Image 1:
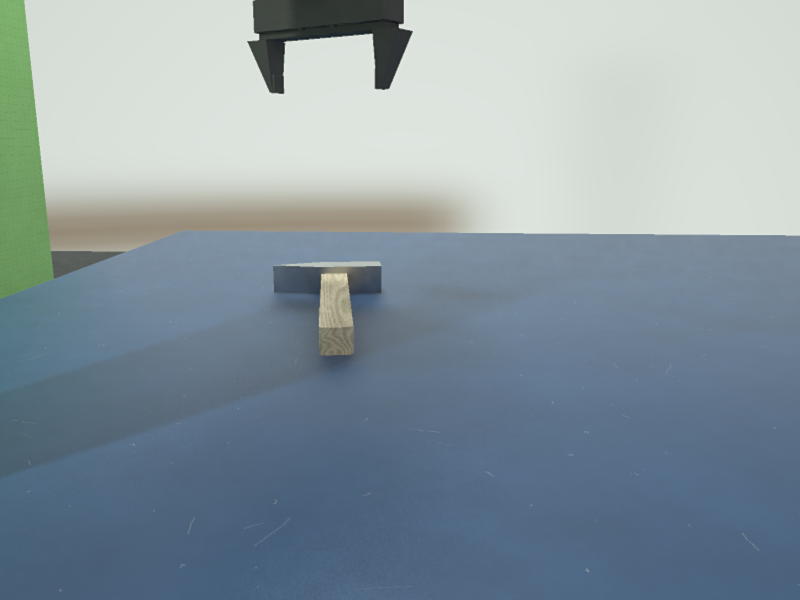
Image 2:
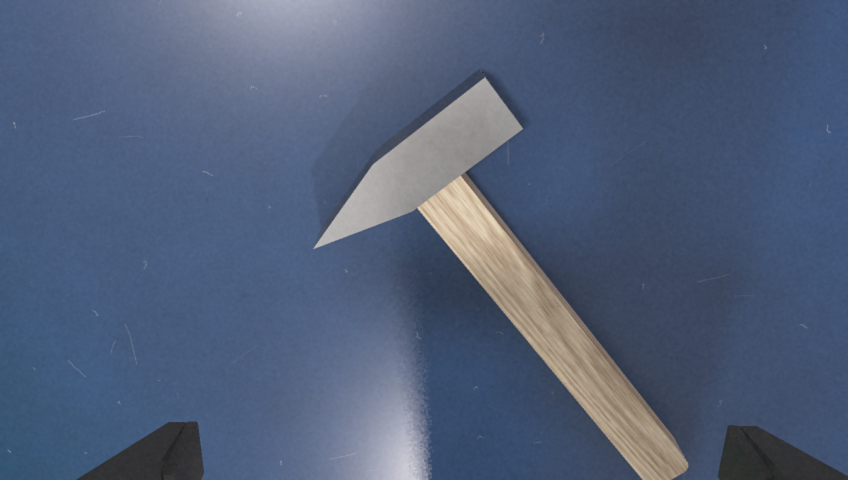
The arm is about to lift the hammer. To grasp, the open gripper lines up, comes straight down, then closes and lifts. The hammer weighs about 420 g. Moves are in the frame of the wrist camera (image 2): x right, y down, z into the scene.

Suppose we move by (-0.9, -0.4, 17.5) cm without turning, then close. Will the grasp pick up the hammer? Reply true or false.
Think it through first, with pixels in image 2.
Open fingertips: (303, 324) and (537, 326)
Their height above the table: 1.1 cm
Way in: a finger hits the hammer at (540, 346).
Answer: false
